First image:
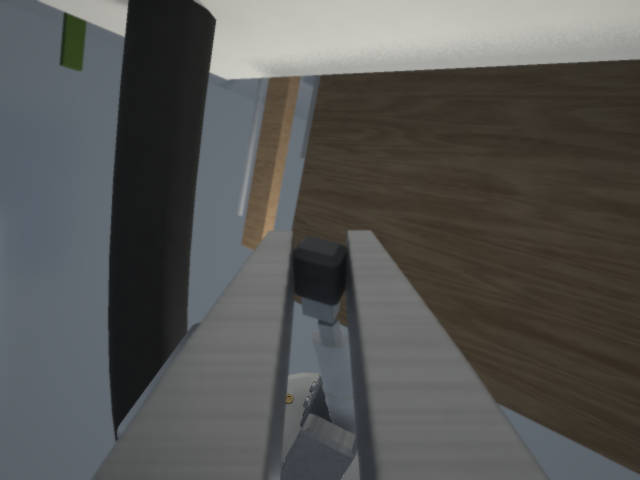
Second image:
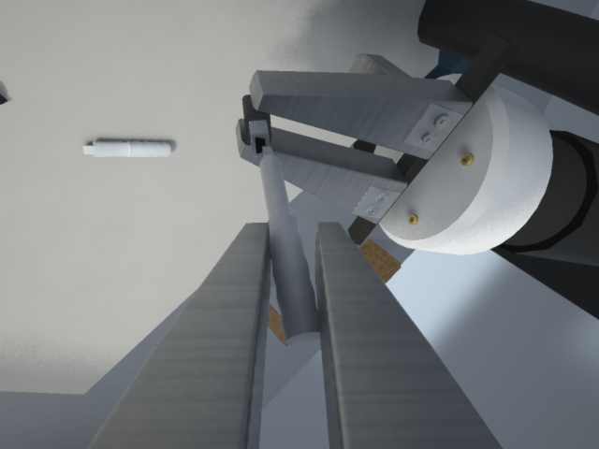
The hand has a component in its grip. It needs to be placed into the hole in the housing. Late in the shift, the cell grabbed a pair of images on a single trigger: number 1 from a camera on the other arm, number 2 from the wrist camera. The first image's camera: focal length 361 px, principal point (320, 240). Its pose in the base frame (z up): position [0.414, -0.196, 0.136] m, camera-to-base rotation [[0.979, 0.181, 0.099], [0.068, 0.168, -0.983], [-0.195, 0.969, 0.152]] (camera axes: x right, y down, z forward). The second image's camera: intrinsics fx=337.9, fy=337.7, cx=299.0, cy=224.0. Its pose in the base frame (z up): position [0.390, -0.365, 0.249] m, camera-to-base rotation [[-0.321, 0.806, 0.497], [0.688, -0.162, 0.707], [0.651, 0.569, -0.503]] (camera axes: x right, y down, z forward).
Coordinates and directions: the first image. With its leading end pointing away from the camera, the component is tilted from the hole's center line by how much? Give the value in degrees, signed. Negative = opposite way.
6
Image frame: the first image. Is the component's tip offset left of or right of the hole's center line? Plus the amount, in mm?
right, 1.5 mm
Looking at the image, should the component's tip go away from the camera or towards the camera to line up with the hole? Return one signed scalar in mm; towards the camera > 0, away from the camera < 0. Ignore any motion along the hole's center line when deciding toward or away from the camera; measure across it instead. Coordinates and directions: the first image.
-2.8
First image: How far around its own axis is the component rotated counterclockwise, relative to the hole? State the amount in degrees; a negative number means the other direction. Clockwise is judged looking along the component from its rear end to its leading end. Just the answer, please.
1
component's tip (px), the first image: (326, 321)
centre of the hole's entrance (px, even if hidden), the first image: (321, 312)
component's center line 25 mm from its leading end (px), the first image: (339, 379)
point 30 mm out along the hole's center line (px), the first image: (322, 372)
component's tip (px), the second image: (267, 152)
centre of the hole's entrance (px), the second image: (260, 145)
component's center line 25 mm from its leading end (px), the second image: (279, 215)
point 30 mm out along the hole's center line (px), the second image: (270, 211)
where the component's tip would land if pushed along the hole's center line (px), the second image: (267, 151)
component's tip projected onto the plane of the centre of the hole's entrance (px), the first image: (326, 320)
